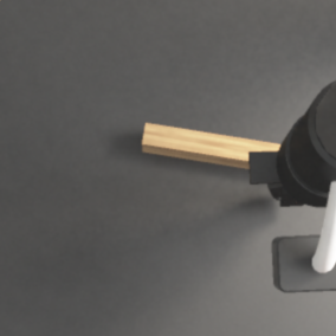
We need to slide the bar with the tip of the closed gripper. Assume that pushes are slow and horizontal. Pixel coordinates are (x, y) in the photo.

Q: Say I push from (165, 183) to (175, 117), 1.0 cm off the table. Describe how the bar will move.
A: It slides, and turns clockwise by about 35° (seen from above).
